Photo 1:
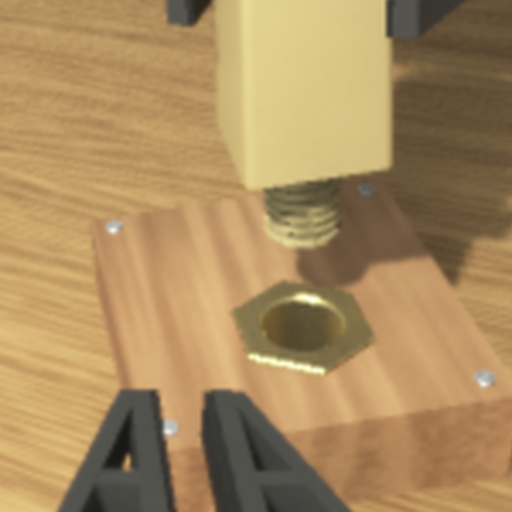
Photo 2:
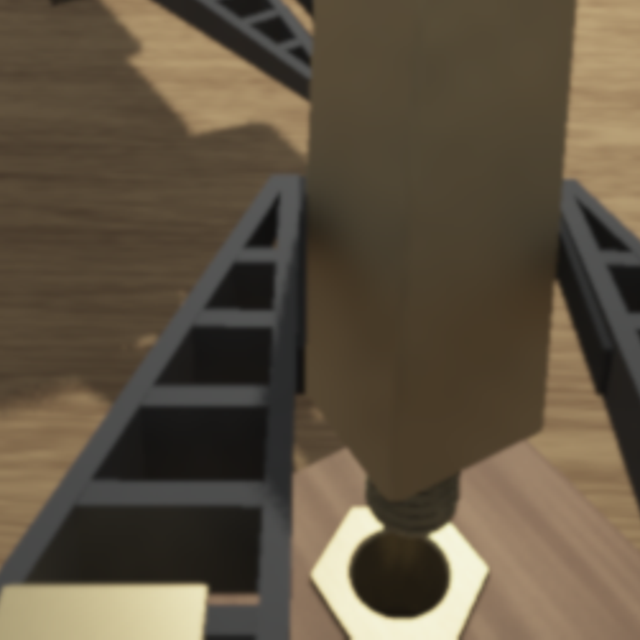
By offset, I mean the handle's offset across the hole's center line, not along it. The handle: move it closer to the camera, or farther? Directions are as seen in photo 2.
Farther
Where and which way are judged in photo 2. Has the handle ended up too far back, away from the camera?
No
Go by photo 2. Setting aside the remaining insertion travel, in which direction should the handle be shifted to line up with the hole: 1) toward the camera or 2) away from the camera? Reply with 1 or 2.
2
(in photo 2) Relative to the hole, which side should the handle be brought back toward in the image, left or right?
Left
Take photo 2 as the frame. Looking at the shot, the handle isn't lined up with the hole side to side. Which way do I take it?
Left
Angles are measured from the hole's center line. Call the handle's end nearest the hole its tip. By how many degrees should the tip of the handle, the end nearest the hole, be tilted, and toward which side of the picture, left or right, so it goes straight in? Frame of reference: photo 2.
2° to the right
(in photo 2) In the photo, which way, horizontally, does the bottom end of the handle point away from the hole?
Left
